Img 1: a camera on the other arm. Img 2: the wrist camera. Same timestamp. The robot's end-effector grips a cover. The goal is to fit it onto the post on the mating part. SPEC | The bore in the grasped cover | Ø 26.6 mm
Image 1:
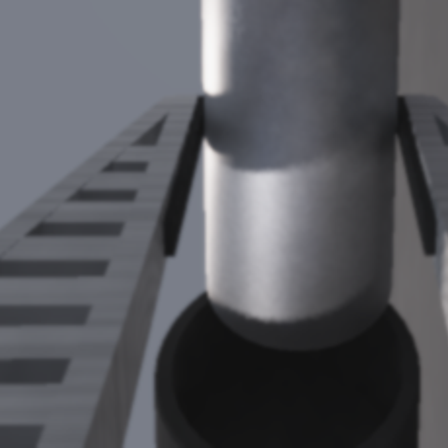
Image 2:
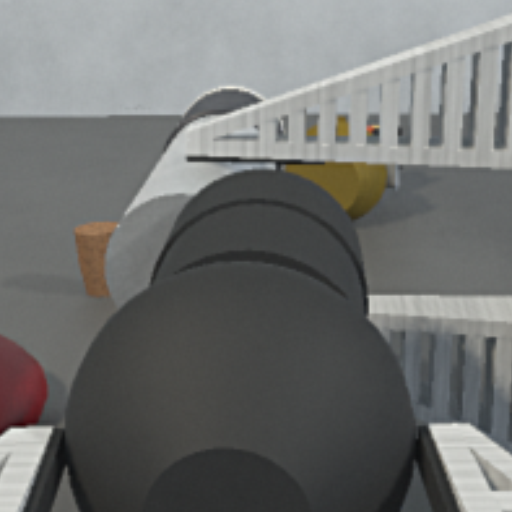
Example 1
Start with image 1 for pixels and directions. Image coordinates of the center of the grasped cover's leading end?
(288, 355)

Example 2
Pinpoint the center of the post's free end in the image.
(300, 275)

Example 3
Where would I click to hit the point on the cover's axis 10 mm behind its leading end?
(288, 430)

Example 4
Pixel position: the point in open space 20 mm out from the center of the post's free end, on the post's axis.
(299, 406)

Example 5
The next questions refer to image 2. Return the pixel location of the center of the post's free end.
(182, 269)

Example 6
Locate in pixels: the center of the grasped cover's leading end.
(263, 263)

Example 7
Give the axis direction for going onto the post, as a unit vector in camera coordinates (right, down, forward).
[0.05, -0.21, 0.98]

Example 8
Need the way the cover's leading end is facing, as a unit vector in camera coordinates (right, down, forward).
[0.05, -0.21, 0.98]

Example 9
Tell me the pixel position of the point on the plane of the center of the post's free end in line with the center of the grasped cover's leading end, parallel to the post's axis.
(263, 263)

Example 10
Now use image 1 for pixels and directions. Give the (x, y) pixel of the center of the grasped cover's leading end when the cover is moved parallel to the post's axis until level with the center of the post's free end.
(288, 354)

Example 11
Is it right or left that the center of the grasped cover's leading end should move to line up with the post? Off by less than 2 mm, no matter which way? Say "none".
none

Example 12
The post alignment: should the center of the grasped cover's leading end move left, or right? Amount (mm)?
1 mm right

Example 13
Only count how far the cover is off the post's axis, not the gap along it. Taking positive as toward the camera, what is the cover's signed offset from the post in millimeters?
+13 mm

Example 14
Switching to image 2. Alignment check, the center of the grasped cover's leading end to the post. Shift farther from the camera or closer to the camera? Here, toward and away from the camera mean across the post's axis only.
farther

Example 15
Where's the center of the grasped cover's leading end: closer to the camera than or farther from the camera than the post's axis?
closer

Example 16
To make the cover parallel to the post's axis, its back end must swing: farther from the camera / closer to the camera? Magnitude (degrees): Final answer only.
0 degrees
